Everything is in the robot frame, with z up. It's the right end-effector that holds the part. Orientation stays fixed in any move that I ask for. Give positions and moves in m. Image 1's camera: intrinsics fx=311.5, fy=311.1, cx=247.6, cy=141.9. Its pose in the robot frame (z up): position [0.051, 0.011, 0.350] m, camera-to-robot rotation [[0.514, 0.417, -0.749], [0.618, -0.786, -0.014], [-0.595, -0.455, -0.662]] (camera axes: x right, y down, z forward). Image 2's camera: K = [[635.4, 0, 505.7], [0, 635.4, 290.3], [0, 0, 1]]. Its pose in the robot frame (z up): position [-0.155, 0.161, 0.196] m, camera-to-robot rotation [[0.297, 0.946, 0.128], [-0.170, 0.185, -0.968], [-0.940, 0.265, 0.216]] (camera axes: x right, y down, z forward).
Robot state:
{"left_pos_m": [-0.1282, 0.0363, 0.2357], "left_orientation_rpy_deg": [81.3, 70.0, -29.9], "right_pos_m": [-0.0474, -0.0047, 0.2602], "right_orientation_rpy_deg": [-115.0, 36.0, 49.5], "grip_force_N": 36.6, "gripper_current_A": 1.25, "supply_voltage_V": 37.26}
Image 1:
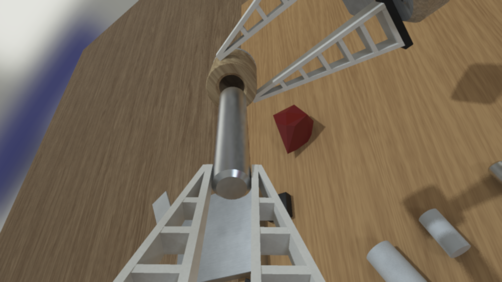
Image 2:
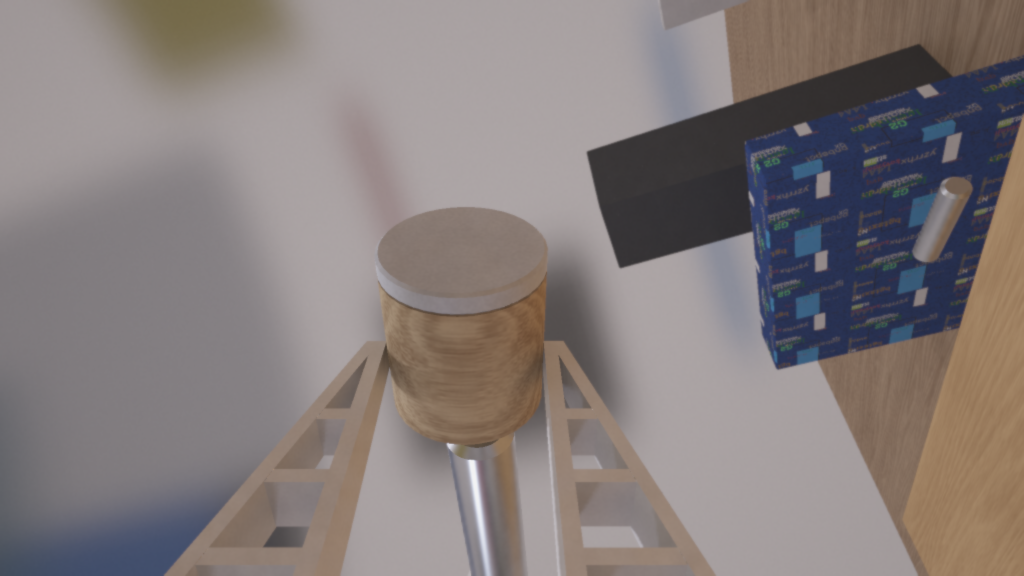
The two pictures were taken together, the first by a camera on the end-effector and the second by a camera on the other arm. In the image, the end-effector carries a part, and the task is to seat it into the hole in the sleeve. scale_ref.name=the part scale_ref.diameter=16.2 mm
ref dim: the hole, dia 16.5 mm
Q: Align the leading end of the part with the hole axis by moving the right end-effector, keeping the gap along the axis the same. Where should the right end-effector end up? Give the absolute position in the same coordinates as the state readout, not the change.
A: [-0.0481, -0.0045, 0.2622]
